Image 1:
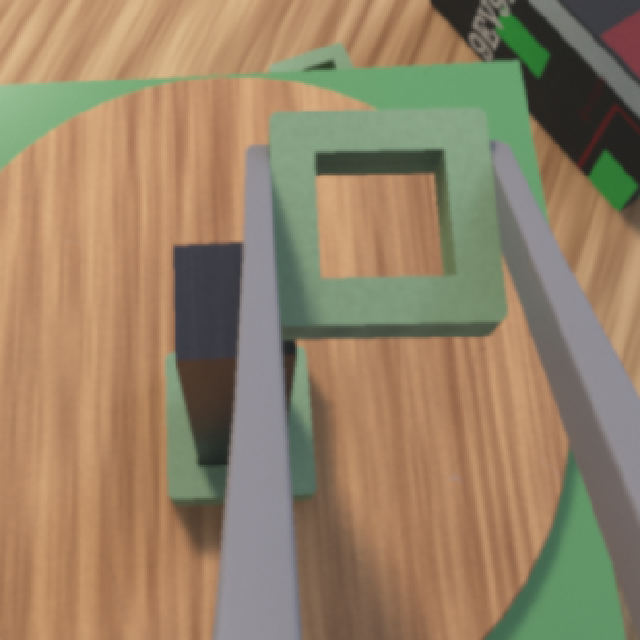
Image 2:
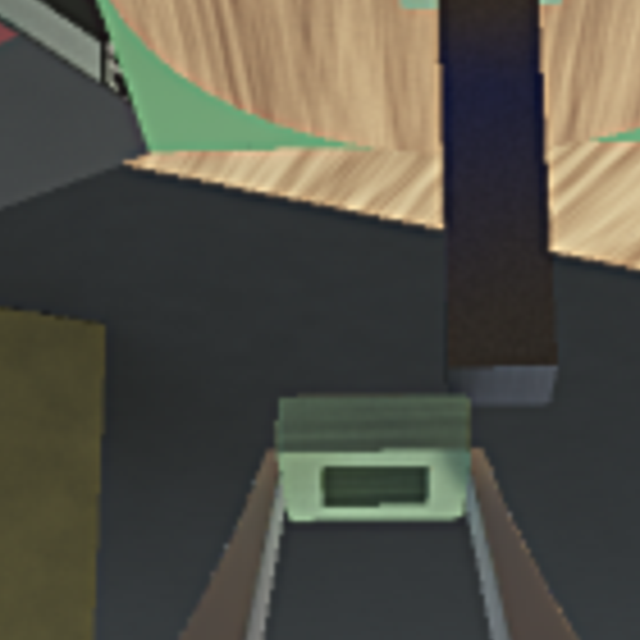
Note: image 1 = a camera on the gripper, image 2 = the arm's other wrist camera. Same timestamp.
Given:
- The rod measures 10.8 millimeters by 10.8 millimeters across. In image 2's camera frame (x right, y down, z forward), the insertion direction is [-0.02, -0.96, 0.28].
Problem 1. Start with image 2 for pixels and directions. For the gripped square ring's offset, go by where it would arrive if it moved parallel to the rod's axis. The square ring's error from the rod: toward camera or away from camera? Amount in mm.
Away from camera, 4.2 mm.
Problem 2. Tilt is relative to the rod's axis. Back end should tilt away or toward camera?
away
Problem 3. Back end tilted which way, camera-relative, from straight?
Toward the camera.
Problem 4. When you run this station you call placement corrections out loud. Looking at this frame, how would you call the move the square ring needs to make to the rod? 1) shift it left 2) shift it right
2
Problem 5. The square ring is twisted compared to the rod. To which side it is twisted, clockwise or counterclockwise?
Clockwise
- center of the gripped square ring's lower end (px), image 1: x=376, y=233
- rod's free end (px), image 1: x=233, y=298
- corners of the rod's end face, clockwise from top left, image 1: x=172, y=245, x=288, y=240, x=297, y=354, x=175, y=360
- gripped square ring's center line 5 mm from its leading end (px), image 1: x=382, y=216
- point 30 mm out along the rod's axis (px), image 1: x=226, y=160
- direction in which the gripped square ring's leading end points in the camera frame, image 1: [0.03, 0.39, 0.92]
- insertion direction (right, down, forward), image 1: [0.03, 0.45, 0.89]
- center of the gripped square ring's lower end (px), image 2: x=374, y=432
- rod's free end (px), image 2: x=500, y=386
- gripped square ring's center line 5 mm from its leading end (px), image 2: x=375, y=476
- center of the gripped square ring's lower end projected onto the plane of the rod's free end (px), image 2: x=373, y=404
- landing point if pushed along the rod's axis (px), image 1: x=373, y=246
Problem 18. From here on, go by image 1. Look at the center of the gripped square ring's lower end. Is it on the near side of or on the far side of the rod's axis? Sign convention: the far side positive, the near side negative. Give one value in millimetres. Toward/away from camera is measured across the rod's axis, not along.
+6.9
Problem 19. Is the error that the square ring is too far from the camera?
Yes
